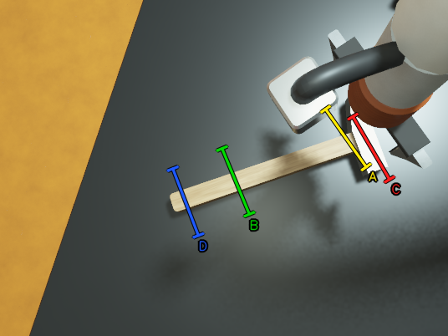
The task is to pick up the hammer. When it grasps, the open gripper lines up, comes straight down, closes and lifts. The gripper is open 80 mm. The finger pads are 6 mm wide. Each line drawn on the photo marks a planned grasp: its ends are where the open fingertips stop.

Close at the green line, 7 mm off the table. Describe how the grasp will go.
It swings in the fingers, since they grip too far from its center of mass.
